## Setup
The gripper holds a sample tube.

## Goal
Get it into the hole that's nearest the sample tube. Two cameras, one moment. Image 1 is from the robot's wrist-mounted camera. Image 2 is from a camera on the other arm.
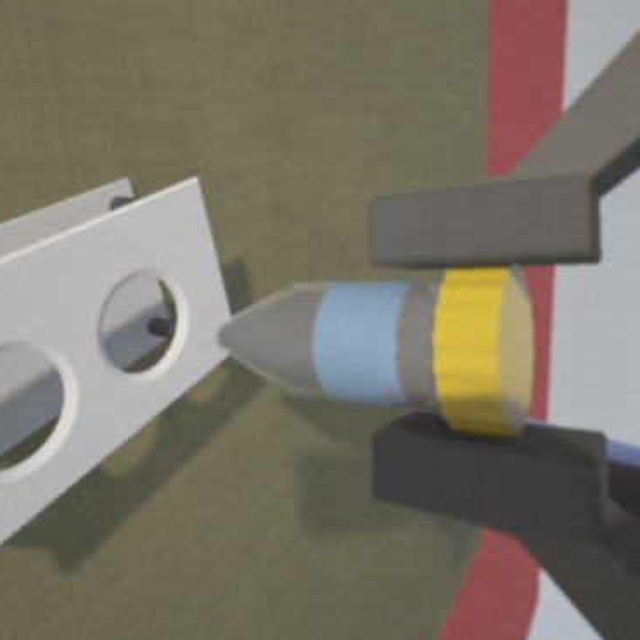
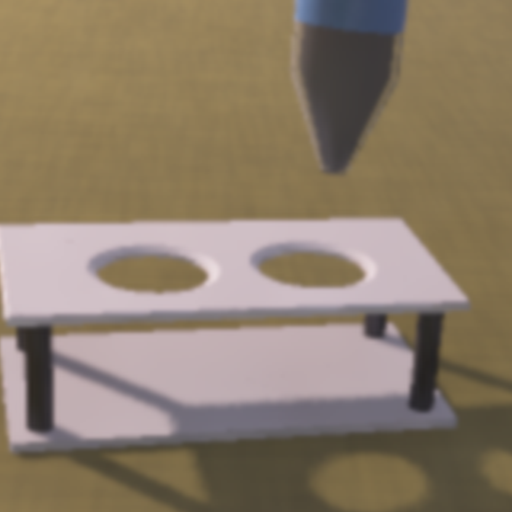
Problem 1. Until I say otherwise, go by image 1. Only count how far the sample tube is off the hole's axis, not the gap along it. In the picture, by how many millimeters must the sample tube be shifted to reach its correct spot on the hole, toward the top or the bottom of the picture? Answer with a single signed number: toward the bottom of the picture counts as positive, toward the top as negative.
+1.0 mm
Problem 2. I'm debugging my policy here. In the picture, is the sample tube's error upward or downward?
Upward
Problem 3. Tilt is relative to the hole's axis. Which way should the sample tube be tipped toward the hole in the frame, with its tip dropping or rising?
rising
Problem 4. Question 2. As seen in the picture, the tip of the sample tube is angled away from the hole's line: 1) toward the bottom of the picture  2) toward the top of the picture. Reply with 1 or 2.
1
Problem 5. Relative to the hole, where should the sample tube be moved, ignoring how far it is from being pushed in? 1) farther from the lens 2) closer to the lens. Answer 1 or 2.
2
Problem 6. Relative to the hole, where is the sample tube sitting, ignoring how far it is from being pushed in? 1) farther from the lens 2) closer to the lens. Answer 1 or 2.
1
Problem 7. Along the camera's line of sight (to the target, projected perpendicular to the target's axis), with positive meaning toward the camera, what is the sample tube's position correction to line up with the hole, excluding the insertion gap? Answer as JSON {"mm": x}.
{"mm": 2.5}
